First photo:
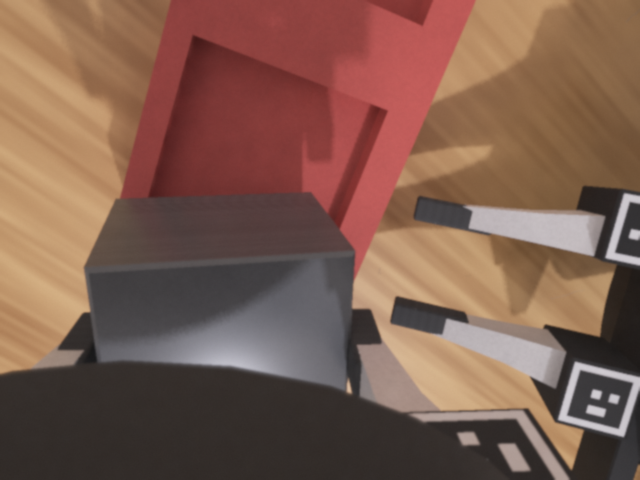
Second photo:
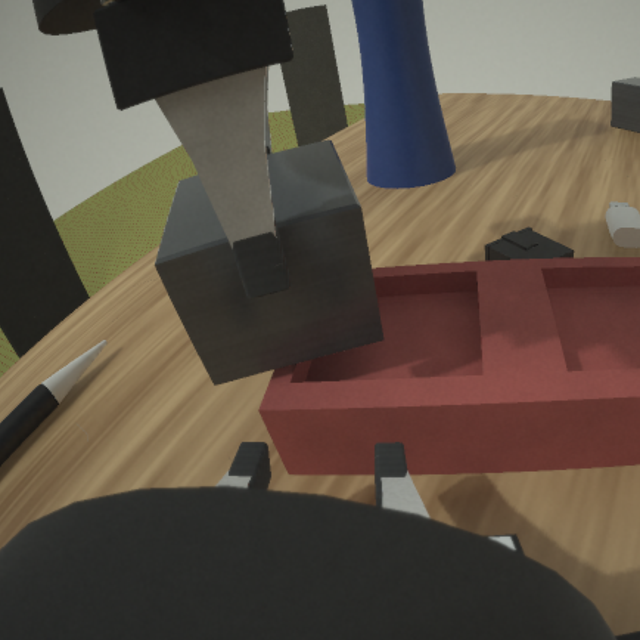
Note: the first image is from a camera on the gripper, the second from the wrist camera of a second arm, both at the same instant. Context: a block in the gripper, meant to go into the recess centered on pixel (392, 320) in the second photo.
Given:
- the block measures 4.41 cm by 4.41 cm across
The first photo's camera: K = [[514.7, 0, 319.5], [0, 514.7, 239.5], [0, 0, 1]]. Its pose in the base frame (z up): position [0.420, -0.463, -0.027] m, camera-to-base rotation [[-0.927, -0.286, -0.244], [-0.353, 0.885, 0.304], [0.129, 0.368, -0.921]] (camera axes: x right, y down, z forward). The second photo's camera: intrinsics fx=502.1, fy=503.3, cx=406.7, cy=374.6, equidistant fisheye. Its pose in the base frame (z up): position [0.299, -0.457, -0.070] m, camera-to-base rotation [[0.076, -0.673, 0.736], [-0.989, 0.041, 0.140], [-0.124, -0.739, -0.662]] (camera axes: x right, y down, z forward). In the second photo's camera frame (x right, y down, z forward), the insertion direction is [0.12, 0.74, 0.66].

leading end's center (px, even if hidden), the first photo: (221, 280)
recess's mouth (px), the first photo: (262, 170)
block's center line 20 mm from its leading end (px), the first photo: (225, 321)
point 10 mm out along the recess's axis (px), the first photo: (263, 181)
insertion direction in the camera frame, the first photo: [-0.13, -0.37, 0.92]
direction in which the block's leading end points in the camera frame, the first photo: [-0.22, -0.36, 0.91]
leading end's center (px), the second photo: (290, 311)
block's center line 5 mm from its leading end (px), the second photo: (286, 297)
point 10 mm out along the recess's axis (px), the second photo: (387, 289)
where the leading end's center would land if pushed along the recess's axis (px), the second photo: (294, 324)
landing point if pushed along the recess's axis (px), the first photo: (221, 272)
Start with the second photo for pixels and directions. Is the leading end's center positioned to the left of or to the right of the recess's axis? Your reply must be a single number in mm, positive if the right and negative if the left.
-27
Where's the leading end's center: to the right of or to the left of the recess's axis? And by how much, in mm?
27 mm left
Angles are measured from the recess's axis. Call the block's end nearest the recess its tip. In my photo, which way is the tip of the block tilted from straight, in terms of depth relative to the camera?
Away from the camera
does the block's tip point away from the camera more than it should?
yes
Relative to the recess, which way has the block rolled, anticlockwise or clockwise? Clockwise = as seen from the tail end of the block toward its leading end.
anticlockwise
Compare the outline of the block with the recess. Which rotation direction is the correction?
Clockwise
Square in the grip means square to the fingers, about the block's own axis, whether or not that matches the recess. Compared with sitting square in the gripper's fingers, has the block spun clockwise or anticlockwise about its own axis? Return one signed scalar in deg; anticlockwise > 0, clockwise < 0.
0.0
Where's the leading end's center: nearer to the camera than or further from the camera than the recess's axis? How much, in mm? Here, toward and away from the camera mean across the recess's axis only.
10 mm further
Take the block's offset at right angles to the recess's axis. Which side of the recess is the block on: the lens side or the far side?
the far side
